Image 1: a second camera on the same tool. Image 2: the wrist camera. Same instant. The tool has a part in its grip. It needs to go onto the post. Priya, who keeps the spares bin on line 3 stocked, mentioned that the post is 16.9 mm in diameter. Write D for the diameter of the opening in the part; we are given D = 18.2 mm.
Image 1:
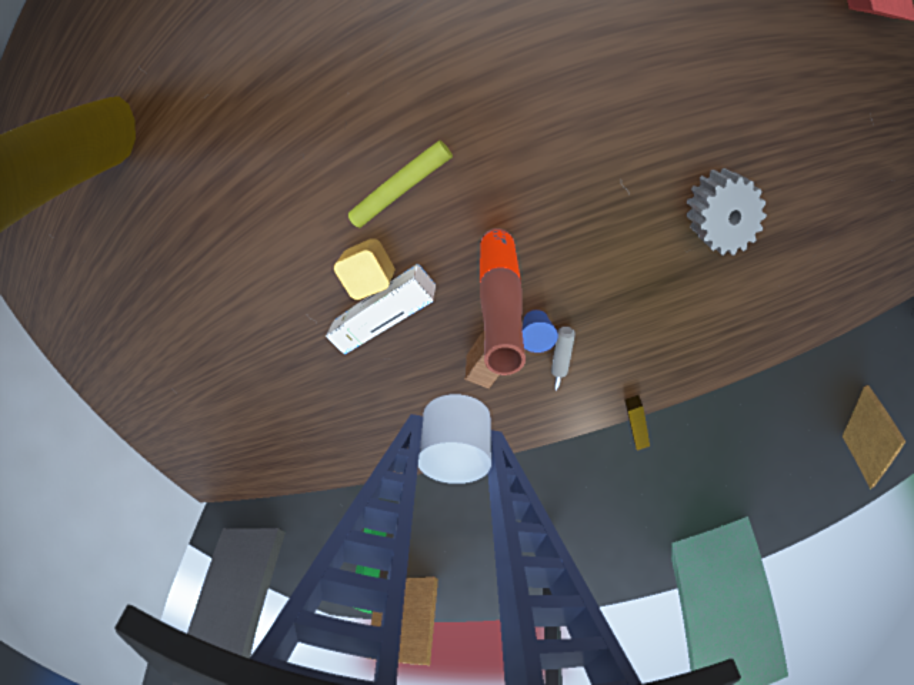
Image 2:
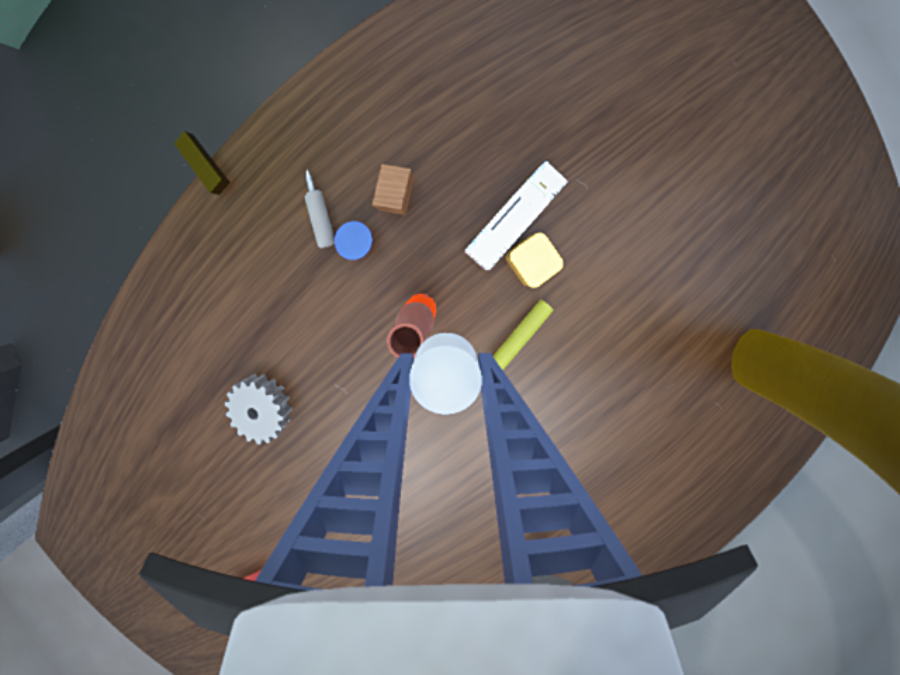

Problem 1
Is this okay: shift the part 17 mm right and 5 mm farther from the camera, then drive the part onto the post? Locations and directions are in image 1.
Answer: Yes. It's already straight, so go ahead.
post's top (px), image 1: [504, 360]
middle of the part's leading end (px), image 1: [456, 417]
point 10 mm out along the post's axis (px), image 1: [505, 377]
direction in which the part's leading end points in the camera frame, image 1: [0.04, -0.61, 0.79]
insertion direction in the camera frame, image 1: [0.06, -0.62, 0.78]
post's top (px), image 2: [405, 341]
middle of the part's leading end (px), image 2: [446, 363]
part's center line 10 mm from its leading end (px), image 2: [445, 371]
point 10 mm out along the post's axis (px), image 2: [403, 346]
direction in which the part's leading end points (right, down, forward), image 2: [0.00, -0.22, 0.98]
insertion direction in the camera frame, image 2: [-0.01, -0.20, 0.98]
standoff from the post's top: 35 mm
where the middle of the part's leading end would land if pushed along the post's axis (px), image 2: [445, 342]
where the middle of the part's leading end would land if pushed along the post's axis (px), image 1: [462, 350]
